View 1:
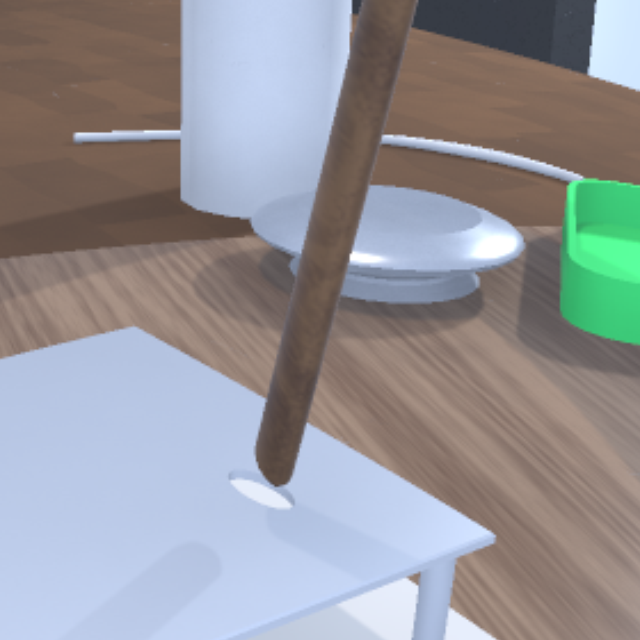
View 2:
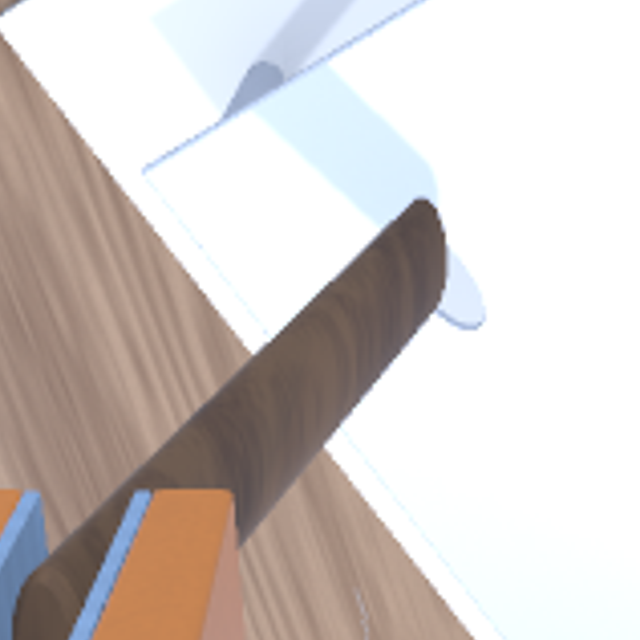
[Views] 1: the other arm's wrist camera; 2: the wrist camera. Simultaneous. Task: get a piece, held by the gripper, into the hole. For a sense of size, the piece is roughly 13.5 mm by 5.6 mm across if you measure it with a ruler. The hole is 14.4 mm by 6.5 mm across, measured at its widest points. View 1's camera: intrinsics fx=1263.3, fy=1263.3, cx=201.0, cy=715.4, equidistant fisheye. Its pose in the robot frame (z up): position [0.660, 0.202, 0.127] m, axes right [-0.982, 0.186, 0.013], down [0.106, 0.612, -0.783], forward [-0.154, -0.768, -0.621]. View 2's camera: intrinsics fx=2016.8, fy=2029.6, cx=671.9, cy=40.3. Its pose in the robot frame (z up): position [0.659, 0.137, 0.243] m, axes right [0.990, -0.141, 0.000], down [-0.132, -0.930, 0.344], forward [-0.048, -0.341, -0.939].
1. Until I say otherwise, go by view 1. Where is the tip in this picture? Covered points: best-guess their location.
[273, 461]
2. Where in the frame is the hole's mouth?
[260, 488]
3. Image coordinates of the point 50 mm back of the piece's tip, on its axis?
[354, 139]
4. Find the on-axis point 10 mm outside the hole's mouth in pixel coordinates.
[263, 429]
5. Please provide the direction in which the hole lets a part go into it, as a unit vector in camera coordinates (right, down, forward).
[-0.01, 0.78, 0.62]
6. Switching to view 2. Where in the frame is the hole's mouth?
[443, 281]
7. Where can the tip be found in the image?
[424, 255]
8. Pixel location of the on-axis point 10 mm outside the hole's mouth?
[433, 323]
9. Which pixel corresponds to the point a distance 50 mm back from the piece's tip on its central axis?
[268, 426]
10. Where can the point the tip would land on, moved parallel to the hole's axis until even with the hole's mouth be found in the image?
[433, 222]
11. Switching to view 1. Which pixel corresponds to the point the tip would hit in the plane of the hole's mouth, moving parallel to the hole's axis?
[271, 512]
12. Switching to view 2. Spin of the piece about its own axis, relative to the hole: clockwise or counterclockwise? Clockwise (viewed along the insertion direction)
clockwise
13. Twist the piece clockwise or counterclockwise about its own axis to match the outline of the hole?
counterclockwise
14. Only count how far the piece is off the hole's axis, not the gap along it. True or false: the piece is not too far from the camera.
True
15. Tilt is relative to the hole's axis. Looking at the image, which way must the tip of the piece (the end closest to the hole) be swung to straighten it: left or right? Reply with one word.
left
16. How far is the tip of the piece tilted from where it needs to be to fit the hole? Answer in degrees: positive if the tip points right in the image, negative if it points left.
+10.4°
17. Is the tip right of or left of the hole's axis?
left
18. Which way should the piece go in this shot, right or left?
It should go right.
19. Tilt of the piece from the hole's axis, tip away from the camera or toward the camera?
away
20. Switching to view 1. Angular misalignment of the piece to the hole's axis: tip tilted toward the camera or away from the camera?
away
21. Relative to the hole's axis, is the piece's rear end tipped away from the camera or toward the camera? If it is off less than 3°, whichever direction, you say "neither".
toward
